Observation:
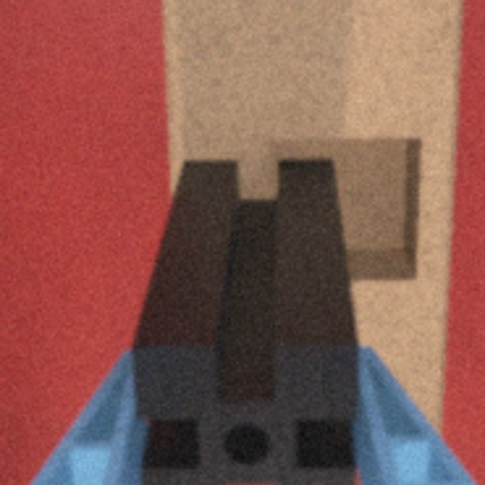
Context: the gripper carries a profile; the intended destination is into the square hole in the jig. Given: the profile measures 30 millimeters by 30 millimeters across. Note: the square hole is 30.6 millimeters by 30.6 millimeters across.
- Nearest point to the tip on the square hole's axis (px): x=344, y=213

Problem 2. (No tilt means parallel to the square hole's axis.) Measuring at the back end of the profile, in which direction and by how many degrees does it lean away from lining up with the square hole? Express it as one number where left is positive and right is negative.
+2°

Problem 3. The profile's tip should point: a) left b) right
a

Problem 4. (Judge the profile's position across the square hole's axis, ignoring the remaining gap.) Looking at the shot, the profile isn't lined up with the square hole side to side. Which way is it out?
Left
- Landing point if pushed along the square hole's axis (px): x=259, y=227
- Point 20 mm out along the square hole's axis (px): x=353, y=244
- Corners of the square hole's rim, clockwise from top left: x=268, y=140, x=421, y=137, x=416, y=280, x=270, y=282
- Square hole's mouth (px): x=344, y=211
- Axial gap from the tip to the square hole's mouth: 1.1 mm
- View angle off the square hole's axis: 18°

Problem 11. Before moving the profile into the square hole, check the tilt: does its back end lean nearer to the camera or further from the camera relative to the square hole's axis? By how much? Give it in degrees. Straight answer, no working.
Further, 1°

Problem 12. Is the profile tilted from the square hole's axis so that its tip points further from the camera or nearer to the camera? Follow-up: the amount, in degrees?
Nearer, 1°
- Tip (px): x=259, y=229
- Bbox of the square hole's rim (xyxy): [268, 137, 421, 282]
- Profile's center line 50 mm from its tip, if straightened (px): x=264, y=326
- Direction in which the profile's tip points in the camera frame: [0.03, -0.39, 0.92]
